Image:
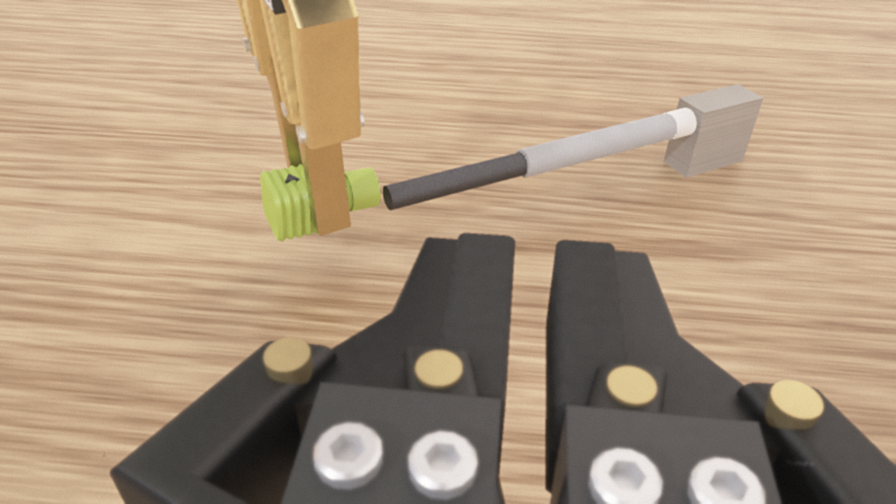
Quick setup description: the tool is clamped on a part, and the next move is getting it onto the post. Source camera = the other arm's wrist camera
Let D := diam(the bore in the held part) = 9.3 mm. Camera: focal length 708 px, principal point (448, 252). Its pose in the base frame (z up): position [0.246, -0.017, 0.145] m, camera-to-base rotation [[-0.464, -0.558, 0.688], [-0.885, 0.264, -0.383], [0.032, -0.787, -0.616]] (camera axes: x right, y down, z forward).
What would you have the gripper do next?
Tilt the part's tail end 2.9° toward the bottom of the picture, pivoting on its leading end. Shift the part 5.1 mm toward the bottom of the picture and 4.7 mm to the near side. Then slide it straight on.

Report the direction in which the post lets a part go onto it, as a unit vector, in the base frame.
[0.00, -1.00, 0.00]

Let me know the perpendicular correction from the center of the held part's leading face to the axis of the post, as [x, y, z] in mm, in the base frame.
[-6.8, 0.0, -1.4]

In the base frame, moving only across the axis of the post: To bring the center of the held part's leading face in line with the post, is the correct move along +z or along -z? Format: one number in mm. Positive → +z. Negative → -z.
-1.4

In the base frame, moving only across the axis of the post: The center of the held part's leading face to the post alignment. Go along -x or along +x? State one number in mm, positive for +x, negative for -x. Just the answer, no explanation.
-6.8
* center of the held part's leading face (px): (373, 186)
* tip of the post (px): (387, 198)
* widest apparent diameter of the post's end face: 26 px
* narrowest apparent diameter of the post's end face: 8 px
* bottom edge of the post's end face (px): (390, 210)
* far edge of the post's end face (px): (383, 199)
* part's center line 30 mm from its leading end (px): (291, 202)
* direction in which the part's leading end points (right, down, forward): [0.89, -0.21, 0.40]
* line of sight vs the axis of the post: 71.0°
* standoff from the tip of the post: 2.4 mm
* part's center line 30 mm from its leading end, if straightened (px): (292, 206)
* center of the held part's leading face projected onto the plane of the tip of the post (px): (379, 185)
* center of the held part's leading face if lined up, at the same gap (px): (381, 199)
